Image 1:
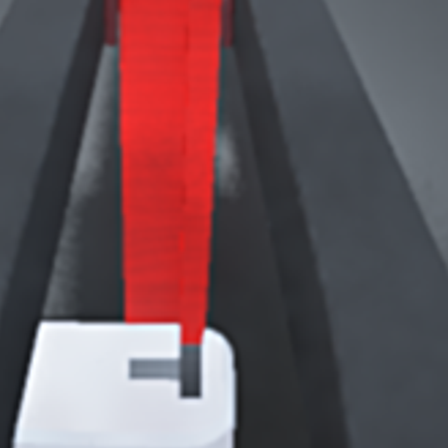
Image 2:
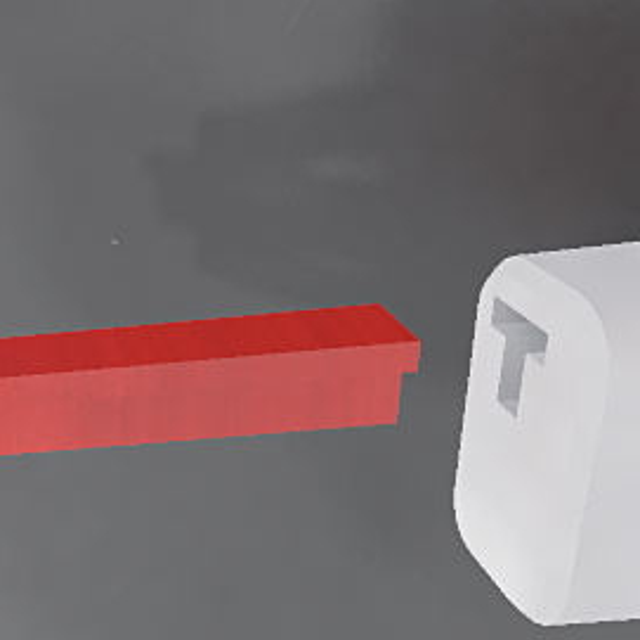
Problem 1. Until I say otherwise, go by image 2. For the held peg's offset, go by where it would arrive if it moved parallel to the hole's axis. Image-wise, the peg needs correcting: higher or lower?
Lower
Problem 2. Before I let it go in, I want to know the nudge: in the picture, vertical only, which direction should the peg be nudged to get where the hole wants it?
Down
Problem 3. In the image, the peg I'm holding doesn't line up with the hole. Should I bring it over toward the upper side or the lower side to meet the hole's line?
lower
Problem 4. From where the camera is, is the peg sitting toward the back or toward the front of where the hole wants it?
back
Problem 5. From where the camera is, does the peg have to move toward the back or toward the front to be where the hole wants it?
front
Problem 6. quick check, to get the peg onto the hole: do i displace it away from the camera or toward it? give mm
toward the camera, 1 mm
